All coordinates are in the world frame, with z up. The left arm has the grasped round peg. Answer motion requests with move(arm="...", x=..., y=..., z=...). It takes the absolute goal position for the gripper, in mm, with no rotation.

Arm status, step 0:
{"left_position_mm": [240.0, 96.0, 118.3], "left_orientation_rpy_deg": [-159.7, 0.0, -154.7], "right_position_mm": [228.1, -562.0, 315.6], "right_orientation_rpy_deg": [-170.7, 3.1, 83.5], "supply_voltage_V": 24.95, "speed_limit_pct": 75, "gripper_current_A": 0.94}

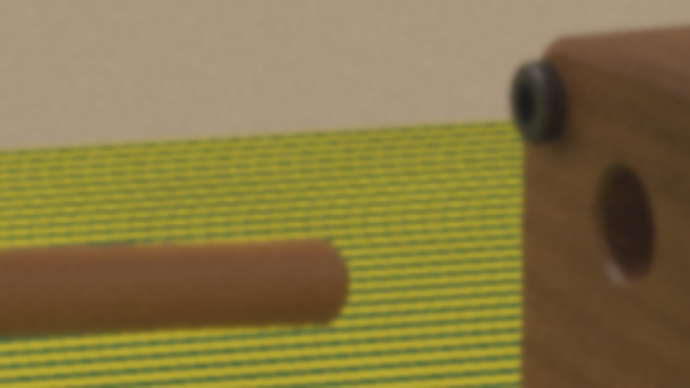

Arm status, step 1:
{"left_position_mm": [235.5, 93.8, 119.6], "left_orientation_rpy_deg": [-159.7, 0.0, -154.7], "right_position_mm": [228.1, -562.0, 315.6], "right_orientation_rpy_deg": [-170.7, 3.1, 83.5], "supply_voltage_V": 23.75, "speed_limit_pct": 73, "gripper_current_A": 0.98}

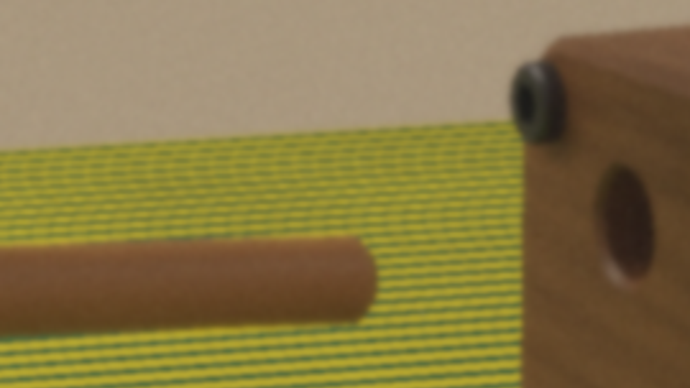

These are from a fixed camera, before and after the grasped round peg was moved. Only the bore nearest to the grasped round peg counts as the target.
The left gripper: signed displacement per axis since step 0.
[-4.5, -2.2, 1.3]
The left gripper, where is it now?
[235.5, 93.8, 119.6]
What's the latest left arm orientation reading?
[-159.7, 0.0, -154.7]
